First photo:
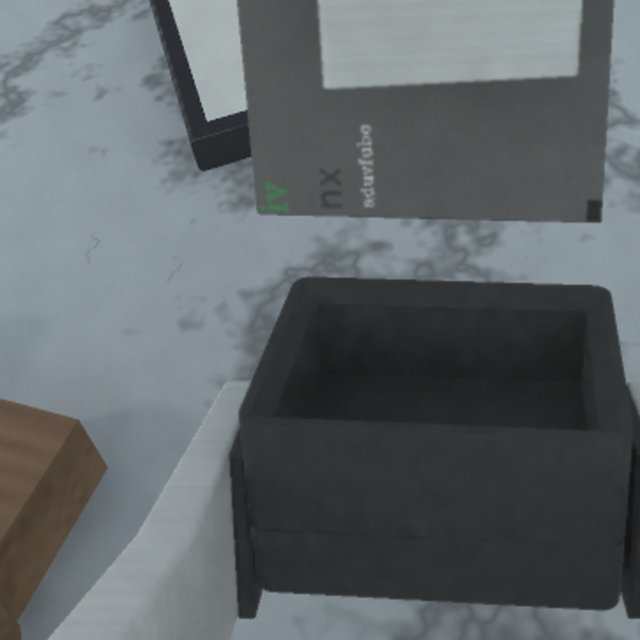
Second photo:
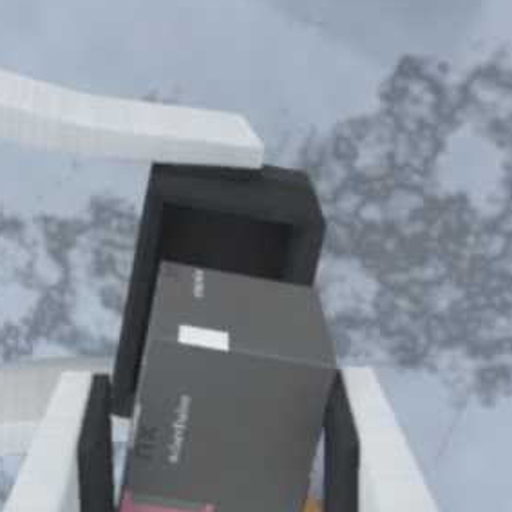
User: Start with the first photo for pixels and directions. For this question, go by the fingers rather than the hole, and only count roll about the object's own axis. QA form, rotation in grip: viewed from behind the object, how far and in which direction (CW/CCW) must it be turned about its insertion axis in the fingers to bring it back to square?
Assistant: 12° CCW
